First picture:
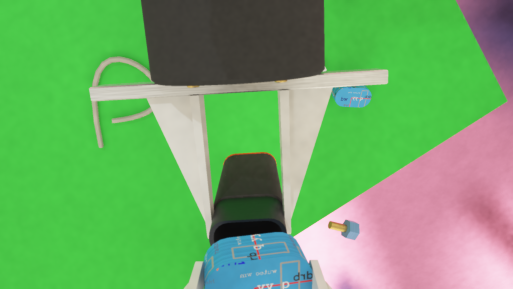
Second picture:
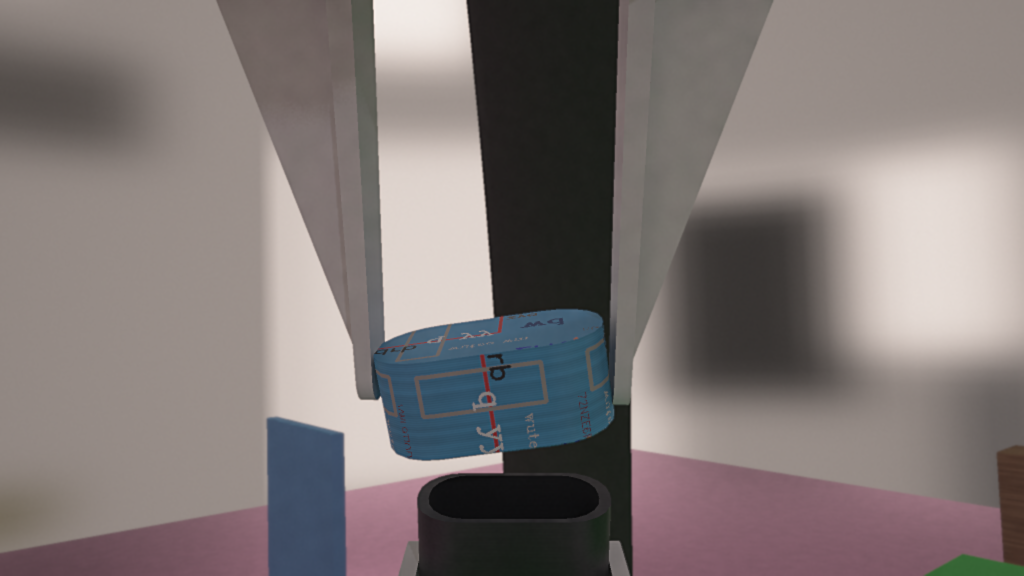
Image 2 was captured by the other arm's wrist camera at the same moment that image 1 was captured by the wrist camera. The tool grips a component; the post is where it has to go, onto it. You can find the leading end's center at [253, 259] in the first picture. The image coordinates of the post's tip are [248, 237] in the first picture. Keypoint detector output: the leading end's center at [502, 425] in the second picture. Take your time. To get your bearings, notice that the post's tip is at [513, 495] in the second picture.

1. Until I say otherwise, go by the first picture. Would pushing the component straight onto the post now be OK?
No. Swing the component's tail end 8° left, pivoting on its leading end. Move the component 2 mm left and 3 mm toward the camera. Then slide it straight on.
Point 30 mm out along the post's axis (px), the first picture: [246, 281]
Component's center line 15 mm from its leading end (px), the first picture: [259, 283]
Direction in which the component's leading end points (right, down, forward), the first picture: [-0.16, -0.27, 0.95]
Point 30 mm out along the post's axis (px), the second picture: [514, 334]
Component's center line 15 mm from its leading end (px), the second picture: [489, 345]
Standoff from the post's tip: 12 mm
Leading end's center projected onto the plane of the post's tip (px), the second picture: [502, 487]
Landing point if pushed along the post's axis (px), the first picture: [253, 243]
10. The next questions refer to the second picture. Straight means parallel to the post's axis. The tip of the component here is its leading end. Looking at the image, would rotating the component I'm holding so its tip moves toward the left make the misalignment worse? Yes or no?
No
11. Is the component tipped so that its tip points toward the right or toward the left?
Its tip points toward the right.
